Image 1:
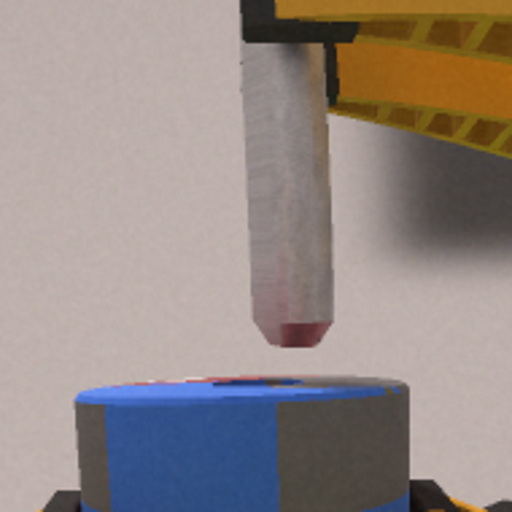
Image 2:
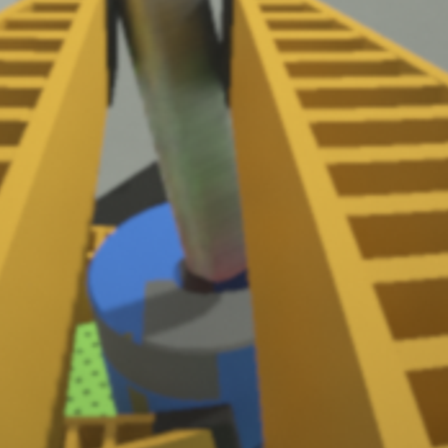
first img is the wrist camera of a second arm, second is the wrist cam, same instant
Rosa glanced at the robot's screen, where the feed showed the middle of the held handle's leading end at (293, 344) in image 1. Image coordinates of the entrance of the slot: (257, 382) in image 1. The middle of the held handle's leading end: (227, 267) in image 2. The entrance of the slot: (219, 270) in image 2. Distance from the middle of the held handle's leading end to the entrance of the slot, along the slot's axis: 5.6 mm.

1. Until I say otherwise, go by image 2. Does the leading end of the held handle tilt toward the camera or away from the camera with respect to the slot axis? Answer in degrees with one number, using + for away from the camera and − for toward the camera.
0

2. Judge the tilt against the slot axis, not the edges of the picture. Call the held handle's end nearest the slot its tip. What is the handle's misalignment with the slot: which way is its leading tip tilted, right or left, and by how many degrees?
Right, 7 degrees

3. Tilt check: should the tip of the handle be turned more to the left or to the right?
left

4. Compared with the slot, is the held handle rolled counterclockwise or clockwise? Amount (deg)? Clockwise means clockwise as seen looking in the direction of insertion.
counterclockwise, 27°

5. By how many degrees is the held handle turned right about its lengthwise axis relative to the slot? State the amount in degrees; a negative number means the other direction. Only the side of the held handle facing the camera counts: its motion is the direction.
27

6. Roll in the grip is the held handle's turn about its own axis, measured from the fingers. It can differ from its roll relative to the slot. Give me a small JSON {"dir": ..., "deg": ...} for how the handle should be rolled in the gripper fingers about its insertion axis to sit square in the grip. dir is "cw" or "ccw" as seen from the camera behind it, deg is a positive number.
{"dir": "cw", "deg": 27}

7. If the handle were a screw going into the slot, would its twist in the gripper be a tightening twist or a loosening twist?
It would be a loosening twist of 27 degrees.

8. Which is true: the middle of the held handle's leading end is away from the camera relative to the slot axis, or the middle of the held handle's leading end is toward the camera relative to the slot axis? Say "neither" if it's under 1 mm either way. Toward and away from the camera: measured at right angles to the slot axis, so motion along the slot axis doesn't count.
toward

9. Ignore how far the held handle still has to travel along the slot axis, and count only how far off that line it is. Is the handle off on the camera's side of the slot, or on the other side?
the camera's side

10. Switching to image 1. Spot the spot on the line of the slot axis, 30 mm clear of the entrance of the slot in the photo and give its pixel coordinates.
(250, 186)

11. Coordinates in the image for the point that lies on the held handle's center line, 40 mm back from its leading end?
(282, 84)

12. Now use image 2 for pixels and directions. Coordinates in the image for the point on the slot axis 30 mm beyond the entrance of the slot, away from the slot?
(209, 146)

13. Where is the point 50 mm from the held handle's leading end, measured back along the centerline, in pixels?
(171, 33)

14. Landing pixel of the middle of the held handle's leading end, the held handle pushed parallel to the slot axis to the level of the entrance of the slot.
(228, 287)

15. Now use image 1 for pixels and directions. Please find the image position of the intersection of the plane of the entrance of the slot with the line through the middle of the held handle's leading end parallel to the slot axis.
(294, 381)
